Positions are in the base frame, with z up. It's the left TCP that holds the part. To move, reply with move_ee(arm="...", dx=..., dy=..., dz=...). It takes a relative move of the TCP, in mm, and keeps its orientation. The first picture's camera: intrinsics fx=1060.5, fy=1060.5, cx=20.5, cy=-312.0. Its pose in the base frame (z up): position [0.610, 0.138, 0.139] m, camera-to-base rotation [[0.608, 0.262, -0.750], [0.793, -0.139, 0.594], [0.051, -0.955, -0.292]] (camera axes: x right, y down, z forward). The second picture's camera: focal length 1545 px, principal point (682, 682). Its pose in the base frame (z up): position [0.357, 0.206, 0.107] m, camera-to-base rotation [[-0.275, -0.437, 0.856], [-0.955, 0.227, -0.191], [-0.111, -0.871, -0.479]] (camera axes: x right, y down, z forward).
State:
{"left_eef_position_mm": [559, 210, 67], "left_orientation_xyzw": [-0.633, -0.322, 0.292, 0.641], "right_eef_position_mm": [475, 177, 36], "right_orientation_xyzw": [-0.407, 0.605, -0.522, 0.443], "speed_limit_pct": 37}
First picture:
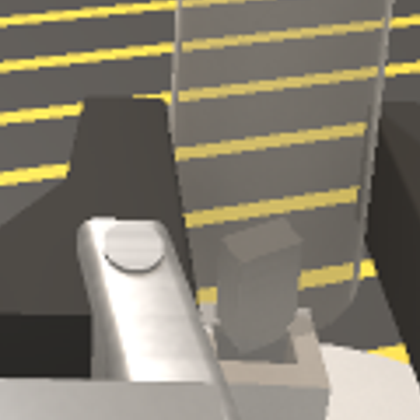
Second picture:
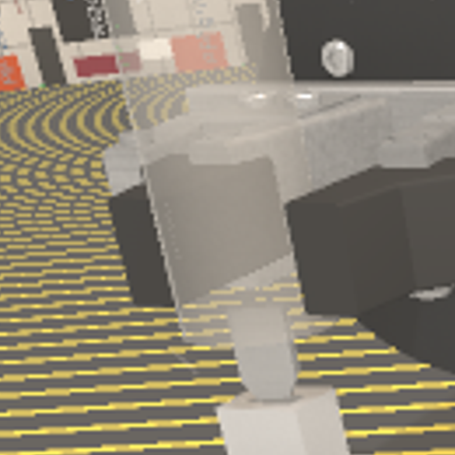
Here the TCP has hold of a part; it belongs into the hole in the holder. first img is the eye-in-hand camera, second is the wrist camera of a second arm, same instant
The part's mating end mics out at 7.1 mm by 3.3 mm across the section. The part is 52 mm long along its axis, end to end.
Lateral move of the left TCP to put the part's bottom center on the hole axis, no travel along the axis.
move_ee(arm="left", dx=0, dy=0, dz=0)
